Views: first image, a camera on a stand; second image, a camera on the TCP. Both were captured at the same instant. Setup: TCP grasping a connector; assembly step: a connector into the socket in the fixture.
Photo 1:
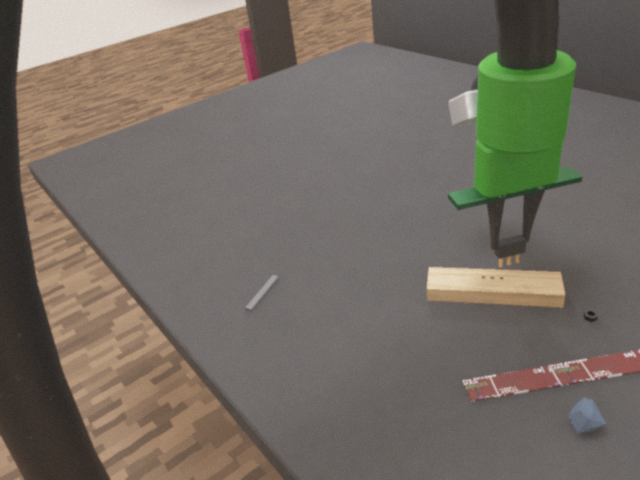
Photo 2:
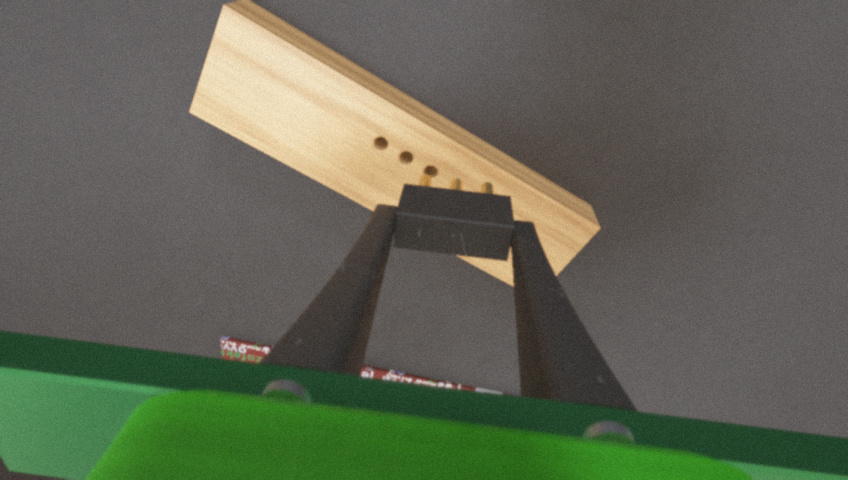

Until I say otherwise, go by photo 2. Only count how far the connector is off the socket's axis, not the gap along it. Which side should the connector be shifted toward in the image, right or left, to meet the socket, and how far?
Left, 14.6 mm
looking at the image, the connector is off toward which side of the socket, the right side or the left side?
the right side
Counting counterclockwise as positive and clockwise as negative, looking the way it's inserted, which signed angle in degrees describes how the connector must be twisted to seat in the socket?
-25°
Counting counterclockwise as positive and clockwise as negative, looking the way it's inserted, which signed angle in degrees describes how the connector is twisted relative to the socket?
25°
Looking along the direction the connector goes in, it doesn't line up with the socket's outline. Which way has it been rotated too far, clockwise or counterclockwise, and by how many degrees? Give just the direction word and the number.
counterclockwise 25
